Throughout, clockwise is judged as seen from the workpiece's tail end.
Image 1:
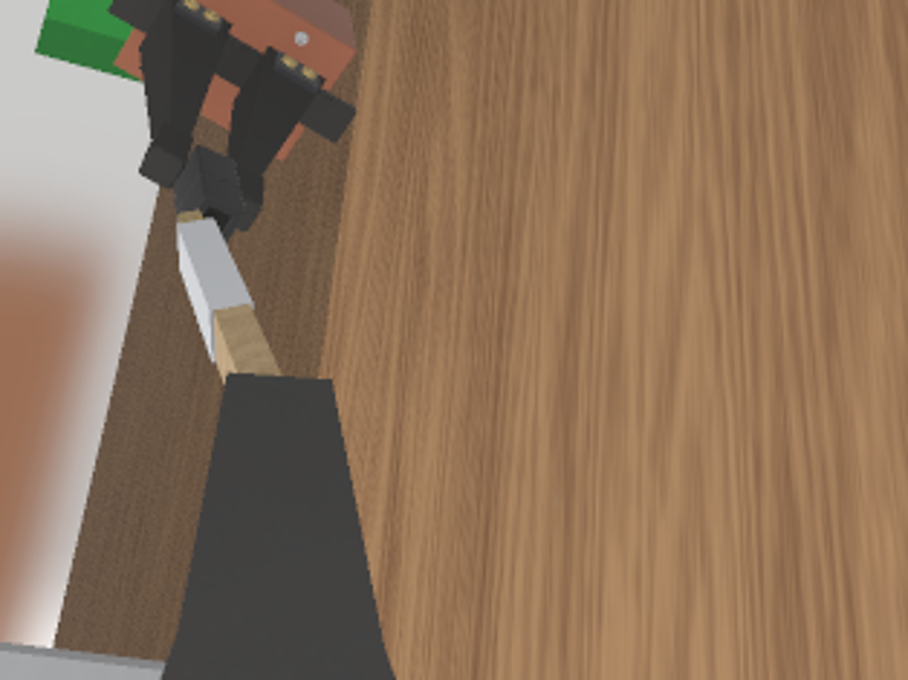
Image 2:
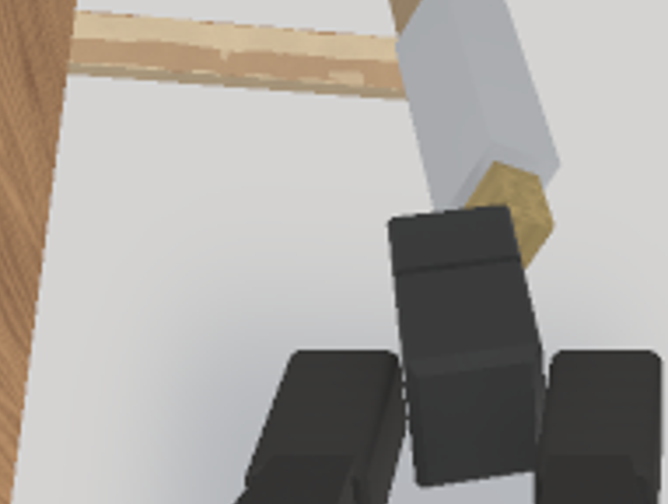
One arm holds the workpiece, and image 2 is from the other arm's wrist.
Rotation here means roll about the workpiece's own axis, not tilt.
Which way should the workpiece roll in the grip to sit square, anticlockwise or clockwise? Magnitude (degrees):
6° clockwise

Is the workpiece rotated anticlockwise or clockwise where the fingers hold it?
anticlockwise

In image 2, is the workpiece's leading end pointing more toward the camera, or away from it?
toward
